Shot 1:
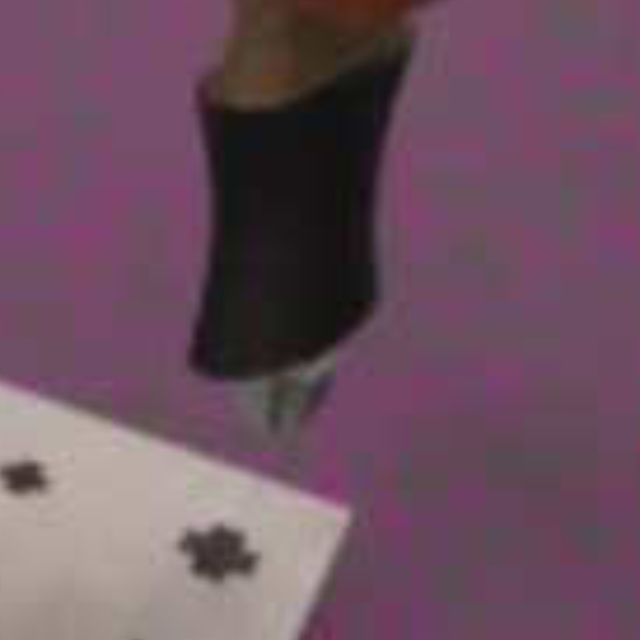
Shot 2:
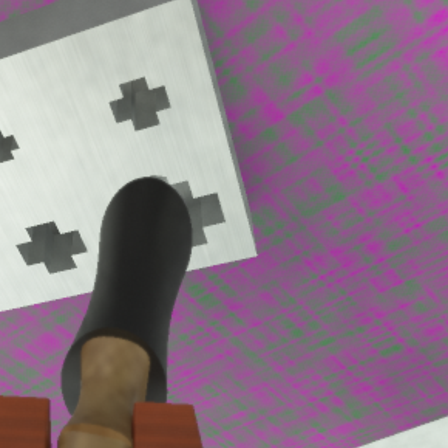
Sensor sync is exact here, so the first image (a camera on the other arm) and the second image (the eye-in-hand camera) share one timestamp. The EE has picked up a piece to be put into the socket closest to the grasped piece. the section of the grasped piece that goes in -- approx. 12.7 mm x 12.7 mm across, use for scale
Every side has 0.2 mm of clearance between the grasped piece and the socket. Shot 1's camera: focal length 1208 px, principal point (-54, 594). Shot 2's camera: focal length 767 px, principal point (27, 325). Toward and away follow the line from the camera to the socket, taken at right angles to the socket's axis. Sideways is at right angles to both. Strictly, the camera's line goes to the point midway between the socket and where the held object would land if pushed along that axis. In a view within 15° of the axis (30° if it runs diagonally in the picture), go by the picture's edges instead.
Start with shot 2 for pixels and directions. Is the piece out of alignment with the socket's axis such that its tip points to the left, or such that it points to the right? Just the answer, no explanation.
right

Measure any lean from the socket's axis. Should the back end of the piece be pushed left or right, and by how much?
Right, 9.4°

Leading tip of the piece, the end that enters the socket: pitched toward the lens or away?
Toward the lens

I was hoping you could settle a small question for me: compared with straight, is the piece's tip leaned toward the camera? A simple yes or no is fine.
Yes

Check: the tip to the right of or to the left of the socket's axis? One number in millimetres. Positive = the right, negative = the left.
3

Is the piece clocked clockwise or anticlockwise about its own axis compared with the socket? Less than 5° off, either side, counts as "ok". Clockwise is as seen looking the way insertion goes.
clockwise

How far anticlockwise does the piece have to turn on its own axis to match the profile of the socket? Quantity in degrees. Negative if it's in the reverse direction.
20.3

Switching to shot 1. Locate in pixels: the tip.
(276, 423)

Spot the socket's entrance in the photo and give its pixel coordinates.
(218, 552)

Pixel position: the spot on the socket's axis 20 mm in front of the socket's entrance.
(245, 459)

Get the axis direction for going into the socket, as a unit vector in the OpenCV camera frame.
[-0.04, 0.67, 0.74]

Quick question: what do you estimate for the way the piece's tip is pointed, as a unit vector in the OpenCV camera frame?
[0.11, 0.73, 0.67]

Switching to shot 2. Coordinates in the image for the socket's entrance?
(139, 104)

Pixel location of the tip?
(157, 188)

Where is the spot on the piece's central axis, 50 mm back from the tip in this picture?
(113, 388)

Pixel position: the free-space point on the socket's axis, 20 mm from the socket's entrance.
(140, 157)

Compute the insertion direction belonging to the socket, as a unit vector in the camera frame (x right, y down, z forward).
[0.09, -0.75, 0.65]

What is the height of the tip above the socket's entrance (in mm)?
30 mm

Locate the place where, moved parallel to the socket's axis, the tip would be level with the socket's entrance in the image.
(155, 106)

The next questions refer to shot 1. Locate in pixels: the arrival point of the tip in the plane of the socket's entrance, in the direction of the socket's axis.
(233, 565)

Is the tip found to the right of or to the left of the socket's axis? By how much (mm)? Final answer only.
right, 3 mm

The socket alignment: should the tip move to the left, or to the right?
left

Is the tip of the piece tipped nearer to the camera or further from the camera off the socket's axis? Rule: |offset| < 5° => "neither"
neither

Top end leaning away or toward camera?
away
